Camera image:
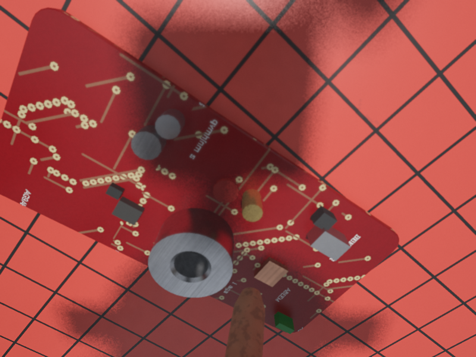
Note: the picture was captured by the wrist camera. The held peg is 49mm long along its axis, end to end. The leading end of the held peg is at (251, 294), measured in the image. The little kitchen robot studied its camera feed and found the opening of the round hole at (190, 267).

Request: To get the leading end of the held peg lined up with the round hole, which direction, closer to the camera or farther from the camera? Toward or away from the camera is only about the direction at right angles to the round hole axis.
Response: closer
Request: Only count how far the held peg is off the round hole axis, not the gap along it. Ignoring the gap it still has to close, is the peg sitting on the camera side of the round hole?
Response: No
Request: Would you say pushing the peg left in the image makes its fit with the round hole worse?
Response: No
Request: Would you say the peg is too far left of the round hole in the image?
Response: No
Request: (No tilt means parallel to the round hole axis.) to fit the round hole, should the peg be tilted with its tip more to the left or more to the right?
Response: left
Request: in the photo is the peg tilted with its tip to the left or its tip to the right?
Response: right
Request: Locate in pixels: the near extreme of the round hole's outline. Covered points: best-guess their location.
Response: (190, 253)
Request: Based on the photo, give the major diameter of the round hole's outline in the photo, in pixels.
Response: 35 px
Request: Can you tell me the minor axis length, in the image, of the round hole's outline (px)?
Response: 26 px
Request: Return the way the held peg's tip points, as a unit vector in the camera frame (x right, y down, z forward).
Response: [0.14, -0.43, 0.89]
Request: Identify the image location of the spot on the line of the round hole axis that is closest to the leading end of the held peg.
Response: (189, 273)
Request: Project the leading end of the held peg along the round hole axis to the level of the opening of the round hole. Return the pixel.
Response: (250, 288)
